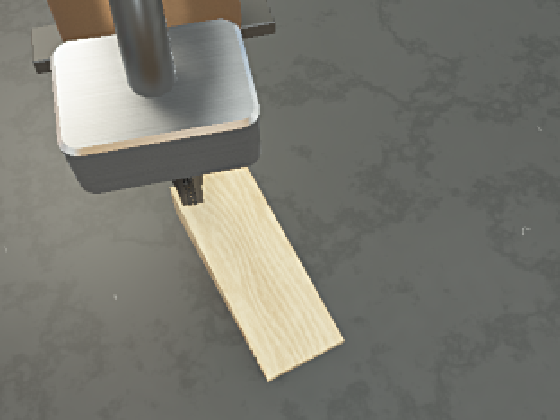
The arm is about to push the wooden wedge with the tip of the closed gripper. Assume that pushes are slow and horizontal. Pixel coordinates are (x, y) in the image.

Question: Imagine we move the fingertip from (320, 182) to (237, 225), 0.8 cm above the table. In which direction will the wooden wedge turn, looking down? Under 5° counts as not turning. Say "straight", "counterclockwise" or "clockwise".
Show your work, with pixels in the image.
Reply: In the image, it goes mostly left.
The center of mass is at (241, 245).
The push's line passes above the center of mass.
Pushing left, above the center of mass, turns it counterclockwise.
Answer: counterclockwise
